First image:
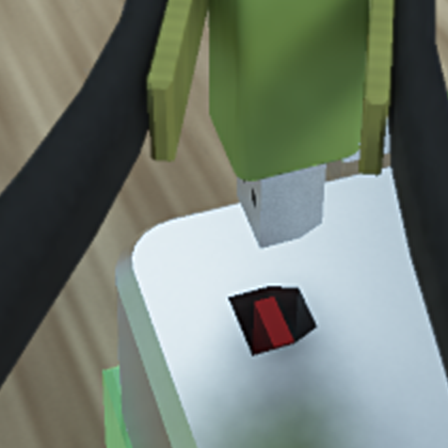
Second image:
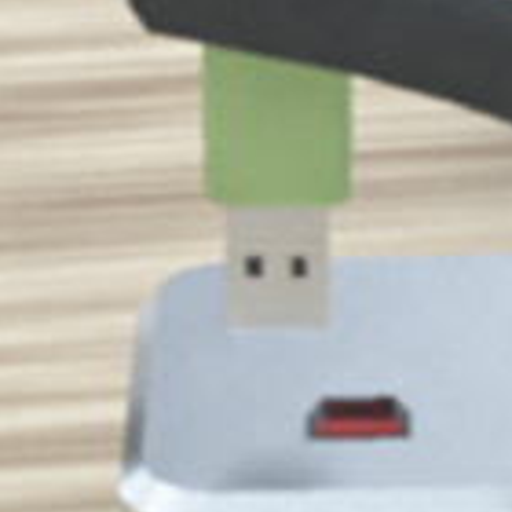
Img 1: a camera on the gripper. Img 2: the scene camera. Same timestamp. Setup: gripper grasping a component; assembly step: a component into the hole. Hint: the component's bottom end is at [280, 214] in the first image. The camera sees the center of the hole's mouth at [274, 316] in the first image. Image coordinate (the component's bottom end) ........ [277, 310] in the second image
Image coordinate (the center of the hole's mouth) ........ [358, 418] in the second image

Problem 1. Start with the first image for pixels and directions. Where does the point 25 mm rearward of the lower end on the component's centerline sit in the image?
[287, 36]
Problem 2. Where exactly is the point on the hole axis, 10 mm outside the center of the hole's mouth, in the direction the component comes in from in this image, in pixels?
[277, 250]
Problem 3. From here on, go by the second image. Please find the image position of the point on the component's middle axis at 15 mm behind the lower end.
[278, 137]
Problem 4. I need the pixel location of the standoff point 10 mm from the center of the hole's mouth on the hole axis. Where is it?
[355, 304]
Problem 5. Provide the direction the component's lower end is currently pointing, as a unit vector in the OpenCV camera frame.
[-0.01, 0.86, 0.51]
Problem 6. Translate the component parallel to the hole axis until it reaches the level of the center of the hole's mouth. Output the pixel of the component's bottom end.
[281, 405]
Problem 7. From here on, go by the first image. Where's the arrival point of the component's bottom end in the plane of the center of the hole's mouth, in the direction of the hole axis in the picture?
[277, 268]
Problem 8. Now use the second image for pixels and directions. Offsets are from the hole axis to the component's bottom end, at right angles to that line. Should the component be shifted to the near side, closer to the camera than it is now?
Yes
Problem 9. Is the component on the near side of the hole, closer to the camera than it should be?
No
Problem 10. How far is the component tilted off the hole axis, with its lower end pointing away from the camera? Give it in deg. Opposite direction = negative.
2
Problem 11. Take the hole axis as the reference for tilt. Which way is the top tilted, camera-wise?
Toward the camera.
